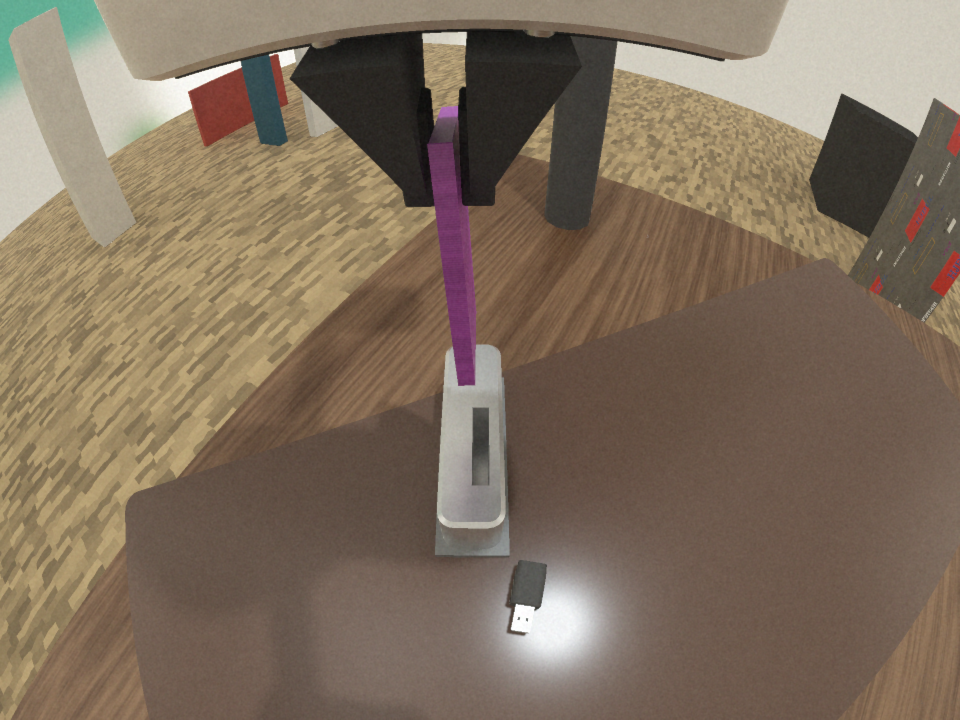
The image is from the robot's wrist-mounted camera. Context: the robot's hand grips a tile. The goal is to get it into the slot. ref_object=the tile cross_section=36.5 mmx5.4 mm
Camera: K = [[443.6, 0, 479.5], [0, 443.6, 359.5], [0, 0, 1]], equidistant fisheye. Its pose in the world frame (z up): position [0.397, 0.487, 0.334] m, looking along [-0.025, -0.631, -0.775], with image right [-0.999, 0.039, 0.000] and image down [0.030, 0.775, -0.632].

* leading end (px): (468, 345)
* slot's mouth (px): (480, 444)
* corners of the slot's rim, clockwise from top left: (472, 407), (488, 407), (489, 485), (471, 485)
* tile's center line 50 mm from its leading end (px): (454, 213)
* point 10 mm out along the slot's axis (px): (480, 433)
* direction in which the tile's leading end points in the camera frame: [0.06, 0.70, 0.71]
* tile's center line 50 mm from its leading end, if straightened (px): (464, 221)
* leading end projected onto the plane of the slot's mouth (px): (470, 427)
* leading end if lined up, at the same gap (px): (480, 365)
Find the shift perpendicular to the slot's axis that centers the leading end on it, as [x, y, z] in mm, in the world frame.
[-4.1, 8.9, 0.0]
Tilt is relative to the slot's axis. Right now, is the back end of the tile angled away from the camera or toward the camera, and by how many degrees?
Away from the camera, 6 degrees
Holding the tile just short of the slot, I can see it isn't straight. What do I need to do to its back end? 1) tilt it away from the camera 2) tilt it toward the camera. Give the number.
2
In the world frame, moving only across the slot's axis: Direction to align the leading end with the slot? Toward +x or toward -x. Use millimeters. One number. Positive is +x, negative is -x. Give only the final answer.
-4.1
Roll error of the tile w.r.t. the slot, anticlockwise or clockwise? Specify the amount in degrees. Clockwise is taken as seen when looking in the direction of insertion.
0 degrees
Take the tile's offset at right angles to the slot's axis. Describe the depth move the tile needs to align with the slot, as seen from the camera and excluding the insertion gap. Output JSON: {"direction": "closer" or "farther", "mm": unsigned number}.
{"direction": "closer", "mm": 8.8}
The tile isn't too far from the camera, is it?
Yes, it is.
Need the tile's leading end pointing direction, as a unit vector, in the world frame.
[-0.05, 0.10, -0.99]
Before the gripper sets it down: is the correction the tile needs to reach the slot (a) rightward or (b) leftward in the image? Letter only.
a
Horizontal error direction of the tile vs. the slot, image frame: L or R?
L
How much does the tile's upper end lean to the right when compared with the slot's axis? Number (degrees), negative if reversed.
-3
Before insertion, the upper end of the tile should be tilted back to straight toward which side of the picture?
Right
